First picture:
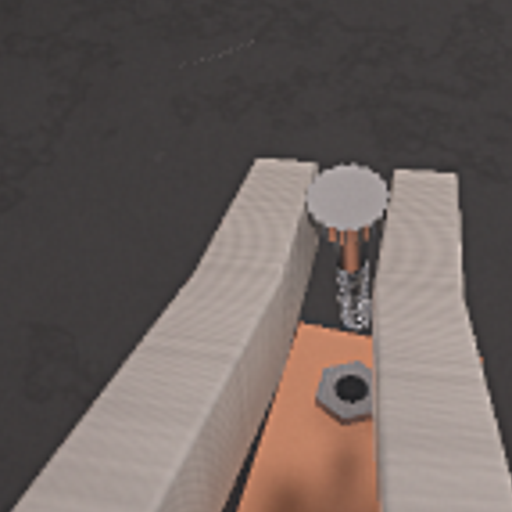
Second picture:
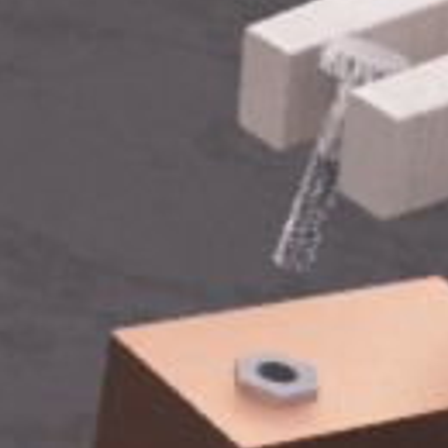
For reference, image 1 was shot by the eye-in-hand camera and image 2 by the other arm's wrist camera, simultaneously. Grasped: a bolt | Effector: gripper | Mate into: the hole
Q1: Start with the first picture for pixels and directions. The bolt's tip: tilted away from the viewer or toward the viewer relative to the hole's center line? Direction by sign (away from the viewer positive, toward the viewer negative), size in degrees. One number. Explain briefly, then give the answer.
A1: Tip at (355, 317)
30 mm back along its center line: (348, 205)
If it were straight, that would be at (364, 182)
The difference has a component of 22.0 px toward the viewer
At about 4.7 px/mm, that's 22.0 / 4.7 = 4.7 mm
Its top leans asin(4.7 / 30) = 9° that way, so its tip points away from the viewer
=> +9

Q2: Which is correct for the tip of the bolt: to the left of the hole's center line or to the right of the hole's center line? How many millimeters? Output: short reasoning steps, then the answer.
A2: Tip at (355, 317), hole at (351, 388)
Gap along the axis ≈ 17.8 mm
Pushed straight in, it lands at (352, 382)
Its miss has a component of 0.6 px to the right
Scale that way ≈ 5.66 px/mm
Offset = 0.6 / 5.66 = 0.1 mm
=> 0.1 mm right

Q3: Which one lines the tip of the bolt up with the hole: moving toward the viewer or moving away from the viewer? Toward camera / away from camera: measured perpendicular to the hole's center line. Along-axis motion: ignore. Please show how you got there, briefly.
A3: The first picture: tip at (355, 317), hole at (351, 388)
The second picture: tip at (290, 263), hole at (277, 372)
Let g be the gap along the axis, d the offset away from the first picture's camera, and s the offset to the right in the first picture
s ≈ 0.1 mm
In the first picture it looks 11.8 mm out along the axis: 0.6 g + 0.8 d = 11.8
In the second picture it looks 15.3 mm out along the axis: 0.88 g - 0.36 d + 0.3 s = 15.3
Solving: g = 17.9 mm, d = 1.3 mm
=> Toward
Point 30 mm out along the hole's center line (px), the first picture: (357, 273)
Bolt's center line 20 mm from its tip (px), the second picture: (338, 133)
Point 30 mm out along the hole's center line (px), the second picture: (313, 182)
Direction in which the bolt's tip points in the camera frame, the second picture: [-0.26, 0.89, 0.37]
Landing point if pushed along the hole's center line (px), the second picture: (269, 374)

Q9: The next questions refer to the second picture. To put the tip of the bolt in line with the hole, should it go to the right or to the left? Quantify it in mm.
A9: 1.0 mm right
